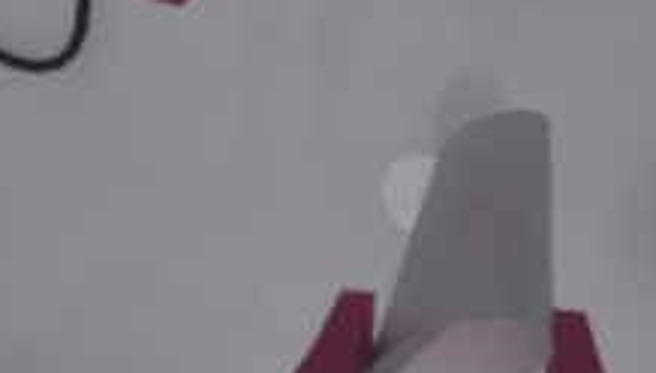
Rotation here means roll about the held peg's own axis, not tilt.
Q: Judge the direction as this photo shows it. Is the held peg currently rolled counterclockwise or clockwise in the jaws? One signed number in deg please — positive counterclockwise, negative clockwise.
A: +25
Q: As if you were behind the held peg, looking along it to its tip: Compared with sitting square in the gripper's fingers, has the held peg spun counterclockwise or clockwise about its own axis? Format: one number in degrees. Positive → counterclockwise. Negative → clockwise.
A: +25
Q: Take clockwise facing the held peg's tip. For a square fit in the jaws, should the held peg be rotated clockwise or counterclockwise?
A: Counterclockwise
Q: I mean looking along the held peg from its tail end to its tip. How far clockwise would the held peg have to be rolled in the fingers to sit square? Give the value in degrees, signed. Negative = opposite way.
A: +25
